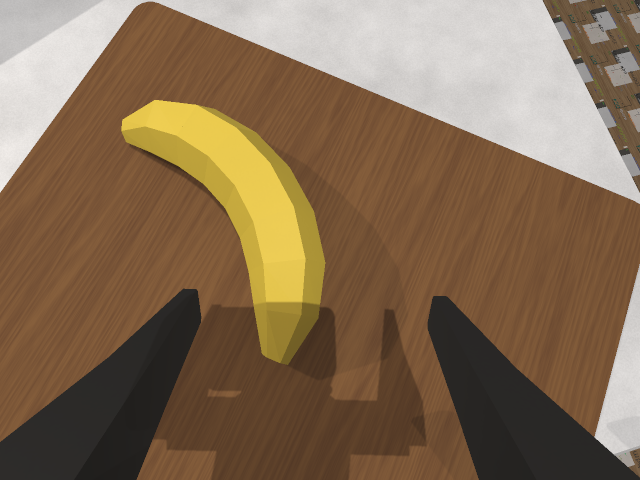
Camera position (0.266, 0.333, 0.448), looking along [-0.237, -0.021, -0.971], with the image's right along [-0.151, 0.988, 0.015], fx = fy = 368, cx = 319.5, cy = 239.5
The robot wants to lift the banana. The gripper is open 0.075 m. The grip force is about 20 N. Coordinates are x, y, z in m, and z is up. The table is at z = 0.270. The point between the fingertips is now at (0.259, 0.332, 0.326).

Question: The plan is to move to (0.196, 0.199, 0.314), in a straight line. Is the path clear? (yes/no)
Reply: yes

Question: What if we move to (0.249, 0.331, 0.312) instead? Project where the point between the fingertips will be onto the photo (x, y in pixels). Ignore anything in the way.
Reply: (315, 281)

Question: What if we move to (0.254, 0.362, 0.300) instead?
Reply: (391, 309)

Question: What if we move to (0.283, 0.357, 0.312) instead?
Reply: (375, 391)

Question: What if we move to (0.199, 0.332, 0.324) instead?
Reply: (340, 144)
